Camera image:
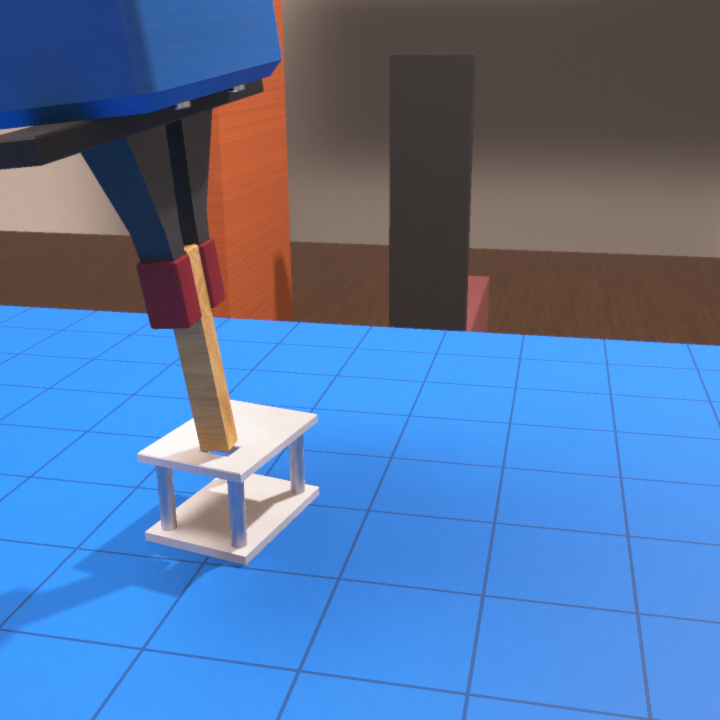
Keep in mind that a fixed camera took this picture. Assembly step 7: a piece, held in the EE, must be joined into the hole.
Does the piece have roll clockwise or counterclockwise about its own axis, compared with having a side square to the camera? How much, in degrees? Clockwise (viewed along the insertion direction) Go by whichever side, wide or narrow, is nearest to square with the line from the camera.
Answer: 30° clockwise
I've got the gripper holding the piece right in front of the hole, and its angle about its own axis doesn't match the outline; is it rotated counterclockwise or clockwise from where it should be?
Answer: It's rotated 8° counterclockwise from where it should be.
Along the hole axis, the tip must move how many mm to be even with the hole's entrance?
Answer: 0.9 mm
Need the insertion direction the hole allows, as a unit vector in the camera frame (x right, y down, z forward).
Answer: [0.01, 0.94, 0.34]
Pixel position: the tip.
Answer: [219, 446]
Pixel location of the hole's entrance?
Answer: [220, 448]
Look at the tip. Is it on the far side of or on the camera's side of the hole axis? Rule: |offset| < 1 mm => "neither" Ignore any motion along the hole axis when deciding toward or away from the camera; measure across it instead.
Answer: neither
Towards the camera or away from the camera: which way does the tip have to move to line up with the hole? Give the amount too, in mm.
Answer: 0.0 mm
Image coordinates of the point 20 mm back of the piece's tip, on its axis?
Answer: [207, 387]
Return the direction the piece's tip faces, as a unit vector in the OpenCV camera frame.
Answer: [0.13, 0.92, 0.38]
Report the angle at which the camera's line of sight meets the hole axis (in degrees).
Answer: 66
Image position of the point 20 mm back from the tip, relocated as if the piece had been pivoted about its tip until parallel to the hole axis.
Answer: [215, 386]
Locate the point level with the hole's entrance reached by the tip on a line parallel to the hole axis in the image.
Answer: [219, 448]
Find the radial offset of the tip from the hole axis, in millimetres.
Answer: 0.0
